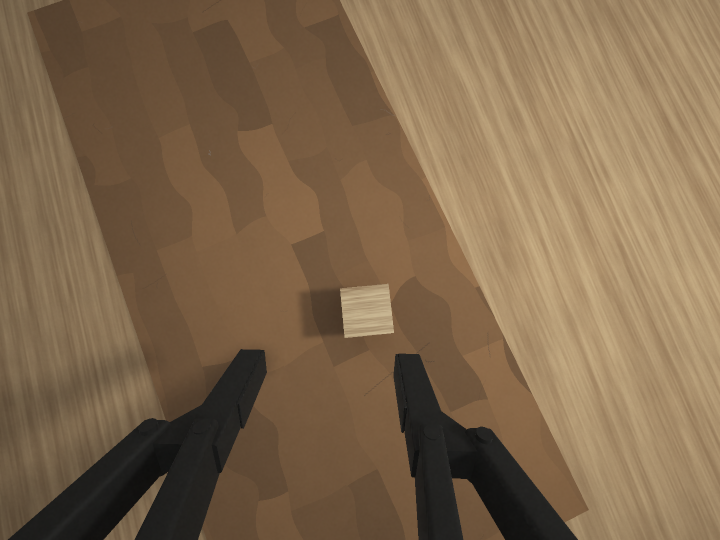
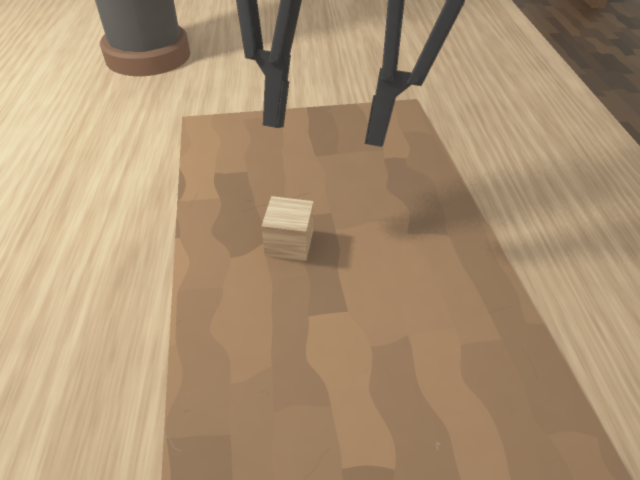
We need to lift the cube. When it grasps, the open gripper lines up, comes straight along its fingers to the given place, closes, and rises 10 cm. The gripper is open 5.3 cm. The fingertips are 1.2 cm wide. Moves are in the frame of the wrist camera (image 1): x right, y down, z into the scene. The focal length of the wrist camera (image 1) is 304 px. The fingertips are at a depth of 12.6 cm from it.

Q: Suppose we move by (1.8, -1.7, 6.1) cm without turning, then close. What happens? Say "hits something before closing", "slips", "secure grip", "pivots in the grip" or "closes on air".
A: secure grip

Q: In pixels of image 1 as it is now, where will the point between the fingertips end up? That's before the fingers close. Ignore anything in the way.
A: (368, 304)

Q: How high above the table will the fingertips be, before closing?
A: 2.1 cm

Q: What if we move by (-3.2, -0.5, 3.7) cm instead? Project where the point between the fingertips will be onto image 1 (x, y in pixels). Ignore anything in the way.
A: (277, 332)

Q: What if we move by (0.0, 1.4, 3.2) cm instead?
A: (336, 371)

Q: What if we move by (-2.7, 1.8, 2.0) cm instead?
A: (276, 387)

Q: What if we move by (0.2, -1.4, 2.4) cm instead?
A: (339, 319)

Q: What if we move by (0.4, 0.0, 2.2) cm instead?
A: (343, 349)

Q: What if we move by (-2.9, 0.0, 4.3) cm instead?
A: (286, 339)

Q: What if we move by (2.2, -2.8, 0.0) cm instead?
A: (382, 294)

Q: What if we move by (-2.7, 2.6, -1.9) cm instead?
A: (248, 453)
